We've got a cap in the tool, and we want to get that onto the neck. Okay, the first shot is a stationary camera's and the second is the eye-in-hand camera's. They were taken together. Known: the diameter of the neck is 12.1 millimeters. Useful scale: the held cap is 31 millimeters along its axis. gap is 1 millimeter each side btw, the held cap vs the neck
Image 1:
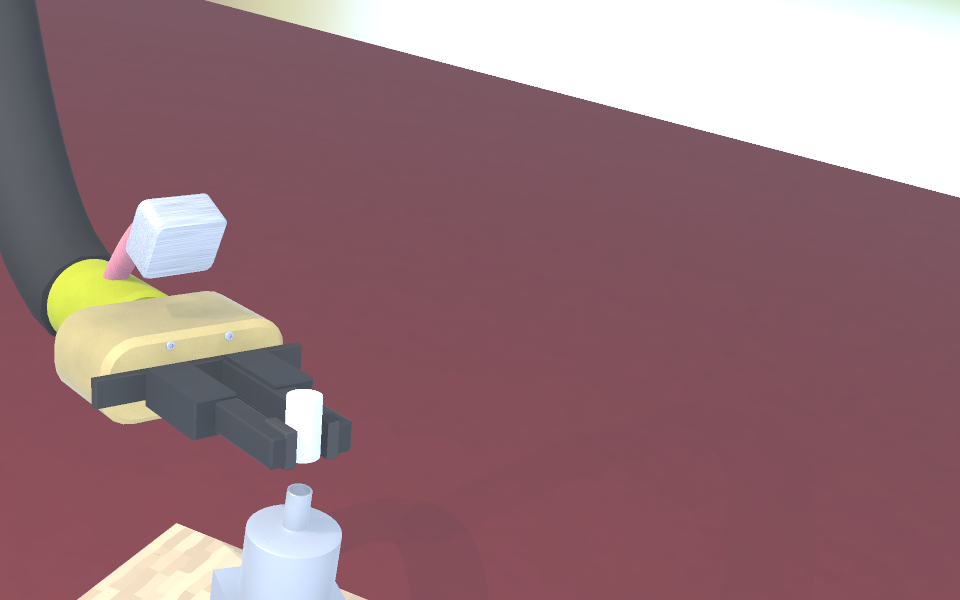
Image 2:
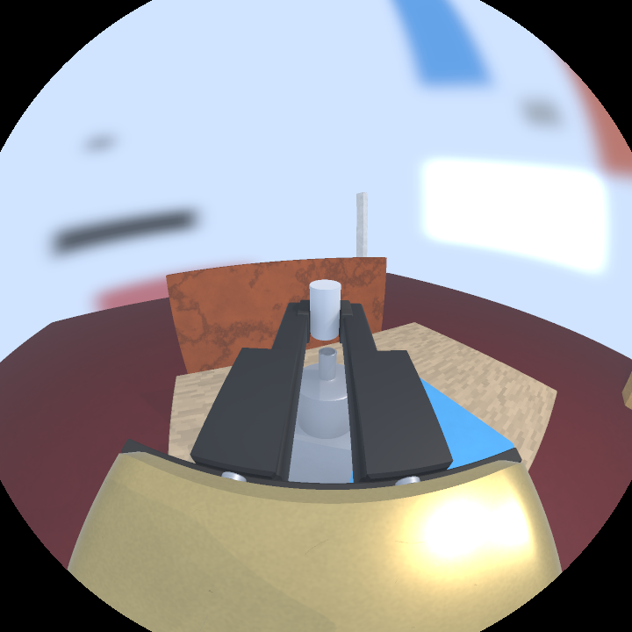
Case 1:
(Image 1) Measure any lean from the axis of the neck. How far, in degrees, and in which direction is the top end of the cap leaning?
4.7° to the left
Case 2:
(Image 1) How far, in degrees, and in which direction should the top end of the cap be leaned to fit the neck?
4.7° to the right
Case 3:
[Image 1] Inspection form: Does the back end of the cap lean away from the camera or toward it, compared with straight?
The back end leans 5.7° away from the camera.
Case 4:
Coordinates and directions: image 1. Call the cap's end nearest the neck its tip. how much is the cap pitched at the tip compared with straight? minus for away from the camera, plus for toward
+5.7°
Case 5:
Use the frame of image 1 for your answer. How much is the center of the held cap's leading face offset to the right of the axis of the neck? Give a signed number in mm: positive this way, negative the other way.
-1.2
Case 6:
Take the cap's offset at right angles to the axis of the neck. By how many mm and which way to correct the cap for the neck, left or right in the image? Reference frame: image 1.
1.2 mm right
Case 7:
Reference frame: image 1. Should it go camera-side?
Yes.
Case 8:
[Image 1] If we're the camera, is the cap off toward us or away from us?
away from us
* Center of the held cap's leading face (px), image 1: (302, 456)
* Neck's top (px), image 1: (299, 489)
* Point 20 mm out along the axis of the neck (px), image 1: (304, 453)
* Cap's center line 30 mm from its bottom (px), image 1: (304, 397)
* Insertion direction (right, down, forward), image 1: [-0.17, 0.91, 0.38]
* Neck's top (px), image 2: (327, 351)
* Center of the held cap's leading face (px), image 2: (324, 333)
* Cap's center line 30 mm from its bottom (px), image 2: (325, 285)
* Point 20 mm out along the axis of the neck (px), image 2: (328, 322)
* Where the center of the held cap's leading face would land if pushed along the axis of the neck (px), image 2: (324, 354)
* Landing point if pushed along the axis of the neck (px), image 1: (298, 483)
